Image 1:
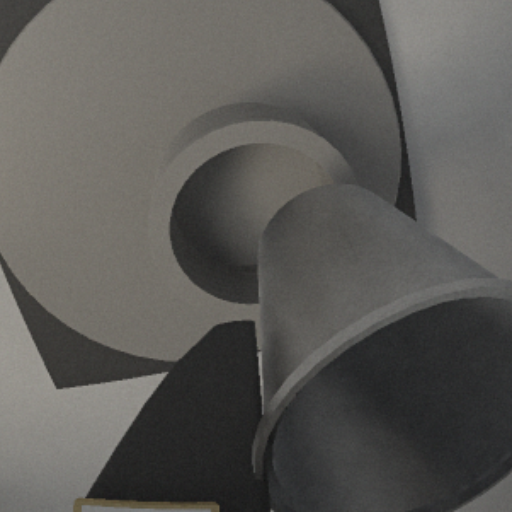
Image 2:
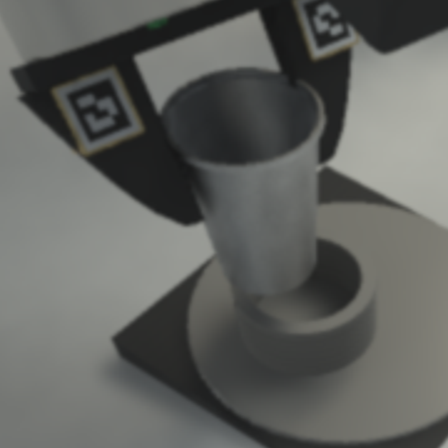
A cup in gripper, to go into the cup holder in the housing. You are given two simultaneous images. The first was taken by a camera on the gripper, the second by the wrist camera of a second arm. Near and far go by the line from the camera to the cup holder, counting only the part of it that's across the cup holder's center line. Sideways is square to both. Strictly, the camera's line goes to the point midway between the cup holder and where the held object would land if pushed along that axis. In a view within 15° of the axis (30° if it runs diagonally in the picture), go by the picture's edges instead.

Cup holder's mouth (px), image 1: (258, 228)
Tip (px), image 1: (330, 253)
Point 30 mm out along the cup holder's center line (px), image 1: (278, 290)
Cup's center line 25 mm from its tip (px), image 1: (365, 316)
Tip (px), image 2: (268, 260)
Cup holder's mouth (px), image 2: (303, 277)
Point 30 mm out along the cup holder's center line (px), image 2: (295, 213)
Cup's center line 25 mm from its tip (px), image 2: (258, 201)
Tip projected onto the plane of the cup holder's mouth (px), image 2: (275, 296)
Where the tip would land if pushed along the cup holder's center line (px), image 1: (312, 222)
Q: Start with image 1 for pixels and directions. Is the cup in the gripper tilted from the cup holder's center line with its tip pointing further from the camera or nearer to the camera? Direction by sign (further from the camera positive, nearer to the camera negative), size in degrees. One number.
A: -1
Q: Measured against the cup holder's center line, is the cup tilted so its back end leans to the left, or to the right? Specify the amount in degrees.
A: 1 degree left
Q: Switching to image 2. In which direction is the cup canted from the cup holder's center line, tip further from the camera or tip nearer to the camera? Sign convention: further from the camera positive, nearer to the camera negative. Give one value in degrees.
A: -1
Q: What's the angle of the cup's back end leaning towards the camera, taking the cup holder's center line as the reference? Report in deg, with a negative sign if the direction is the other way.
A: -1
